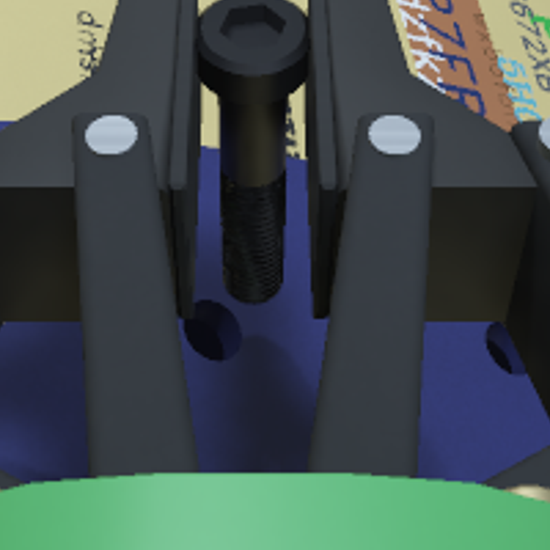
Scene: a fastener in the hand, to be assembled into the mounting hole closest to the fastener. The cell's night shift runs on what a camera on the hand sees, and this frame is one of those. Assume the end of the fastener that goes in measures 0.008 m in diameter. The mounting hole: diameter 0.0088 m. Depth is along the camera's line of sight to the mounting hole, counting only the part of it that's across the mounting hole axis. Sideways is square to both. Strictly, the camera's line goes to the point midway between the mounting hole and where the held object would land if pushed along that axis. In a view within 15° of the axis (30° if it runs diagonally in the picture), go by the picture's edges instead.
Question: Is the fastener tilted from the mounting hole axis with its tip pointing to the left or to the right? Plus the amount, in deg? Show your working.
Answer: Tip at [253, 279]
30 mm back along its center line: [253, 125]
If it were straight, that would be at [374, 152]
The difference has a component of 105.1 px to the left
At about 8.93 px/mm, that's 105.1 / 8.93 = 11.8 mm
Its back end leans asin(11.8 / 30) = 23° that way, so its tip points to the right
=> right, 23°
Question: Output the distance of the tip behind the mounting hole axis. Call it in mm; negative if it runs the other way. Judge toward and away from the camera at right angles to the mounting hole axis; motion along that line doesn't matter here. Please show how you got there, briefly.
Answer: Tip at [253, 279], mounting hole at [212, 329]
Gap along the axis ≈ 12.7 mm
Pushed straight in, it lands at [209, 324]
Its miss has a component of 1.3 px away from the viewer
Scale that way ≈ 6.01 px/mm
Offset = 1.3 / 6.01 = 0.2 mm
=> +0.2
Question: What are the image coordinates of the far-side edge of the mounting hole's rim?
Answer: [230, 311]
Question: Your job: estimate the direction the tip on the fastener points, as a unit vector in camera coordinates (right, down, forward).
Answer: [0.00, 0.75, 0.66]
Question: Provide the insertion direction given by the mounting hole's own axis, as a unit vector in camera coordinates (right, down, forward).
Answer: [-0.46, 0.64, 0.62]
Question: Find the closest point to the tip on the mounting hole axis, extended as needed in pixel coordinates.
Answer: [256, 284]
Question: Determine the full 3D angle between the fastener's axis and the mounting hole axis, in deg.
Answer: 28°
